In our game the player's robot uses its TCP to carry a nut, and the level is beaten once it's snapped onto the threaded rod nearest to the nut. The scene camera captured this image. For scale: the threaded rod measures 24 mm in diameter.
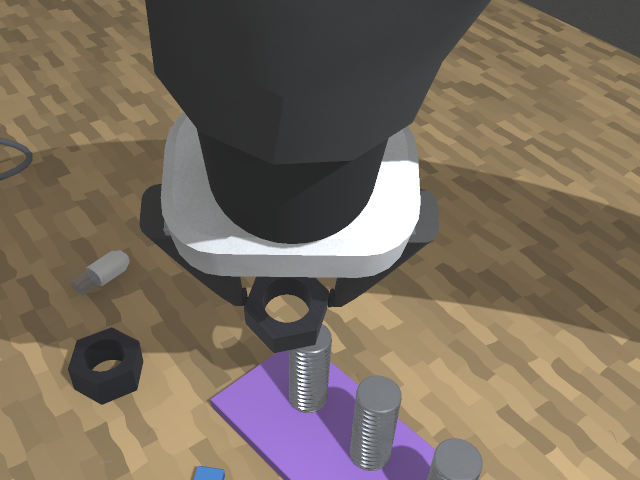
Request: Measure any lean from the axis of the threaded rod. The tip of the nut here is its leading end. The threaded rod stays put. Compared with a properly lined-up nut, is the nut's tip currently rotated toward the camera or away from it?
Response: The tip is rotated 19° away from the camera.
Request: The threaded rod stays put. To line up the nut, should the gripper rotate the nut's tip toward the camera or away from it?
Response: Rotate the tip 19° toward the camera.
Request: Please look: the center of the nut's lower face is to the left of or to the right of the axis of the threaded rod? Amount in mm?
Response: Left, 13.3 mm
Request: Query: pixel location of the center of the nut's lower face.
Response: (286, 315)
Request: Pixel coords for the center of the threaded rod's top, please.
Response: (310, 336)
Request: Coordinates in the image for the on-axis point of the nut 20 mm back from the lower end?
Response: (287, 300)
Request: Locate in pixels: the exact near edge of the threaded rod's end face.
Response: (310, 351)
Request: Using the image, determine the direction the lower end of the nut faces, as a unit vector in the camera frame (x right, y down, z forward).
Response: [-0.05, 0.49, 0.87]
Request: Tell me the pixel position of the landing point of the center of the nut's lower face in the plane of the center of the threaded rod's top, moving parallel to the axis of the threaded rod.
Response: (286, 338)
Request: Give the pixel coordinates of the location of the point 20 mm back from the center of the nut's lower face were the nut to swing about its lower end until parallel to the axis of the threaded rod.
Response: (287, 289)
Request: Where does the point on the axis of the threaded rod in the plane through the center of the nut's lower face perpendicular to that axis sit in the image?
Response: (311, 313)
